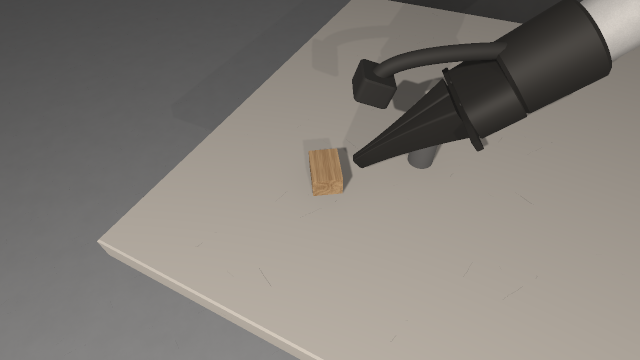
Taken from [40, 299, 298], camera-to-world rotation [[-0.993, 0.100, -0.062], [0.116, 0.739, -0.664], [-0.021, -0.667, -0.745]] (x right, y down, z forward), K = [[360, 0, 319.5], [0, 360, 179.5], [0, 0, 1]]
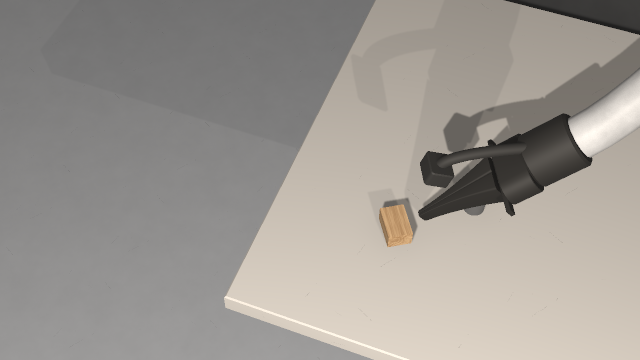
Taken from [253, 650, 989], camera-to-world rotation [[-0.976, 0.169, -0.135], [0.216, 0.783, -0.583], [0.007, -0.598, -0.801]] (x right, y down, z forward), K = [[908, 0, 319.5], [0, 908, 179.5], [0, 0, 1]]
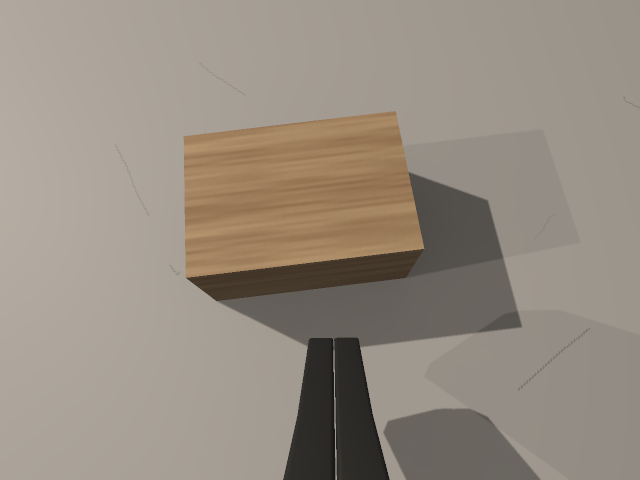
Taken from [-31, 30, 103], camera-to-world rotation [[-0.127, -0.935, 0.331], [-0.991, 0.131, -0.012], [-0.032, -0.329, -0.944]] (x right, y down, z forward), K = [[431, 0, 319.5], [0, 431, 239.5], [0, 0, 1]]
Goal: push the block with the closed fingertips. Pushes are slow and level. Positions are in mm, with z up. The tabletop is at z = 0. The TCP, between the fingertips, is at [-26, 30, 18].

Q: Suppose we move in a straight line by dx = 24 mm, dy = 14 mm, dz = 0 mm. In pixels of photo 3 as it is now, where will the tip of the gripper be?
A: [253, 253]

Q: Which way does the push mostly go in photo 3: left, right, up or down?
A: up

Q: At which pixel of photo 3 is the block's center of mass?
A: [301, 211]

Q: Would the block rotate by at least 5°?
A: Yes.
